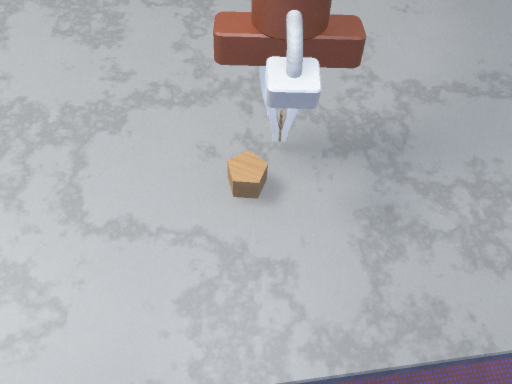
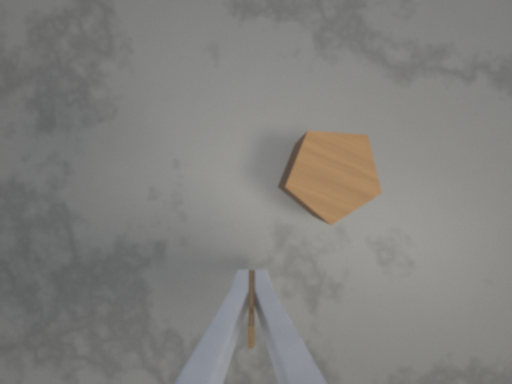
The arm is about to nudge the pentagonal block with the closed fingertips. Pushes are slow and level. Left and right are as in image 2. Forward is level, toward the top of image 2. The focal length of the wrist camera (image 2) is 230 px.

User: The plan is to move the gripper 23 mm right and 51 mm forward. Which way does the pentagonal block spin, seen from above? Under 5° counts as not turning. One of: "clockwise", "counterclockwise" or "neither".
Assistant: clockwise

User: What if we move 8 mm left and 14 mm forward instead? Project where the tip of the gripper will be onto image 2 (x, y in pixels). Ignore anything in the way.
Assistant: [236, 252]
